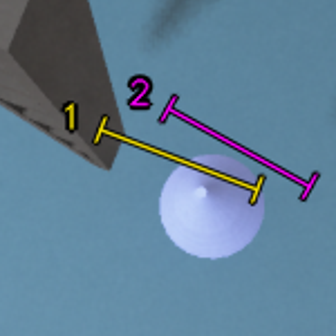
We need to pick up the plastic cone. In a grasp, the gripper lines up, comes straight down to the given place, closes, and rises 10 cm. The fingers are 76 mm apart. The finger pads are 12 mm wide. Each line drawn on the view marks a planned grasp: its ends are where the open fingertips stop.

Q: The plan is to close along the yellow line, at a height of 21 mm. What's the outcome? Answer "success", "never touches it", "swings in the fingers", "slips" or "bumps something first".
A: slips
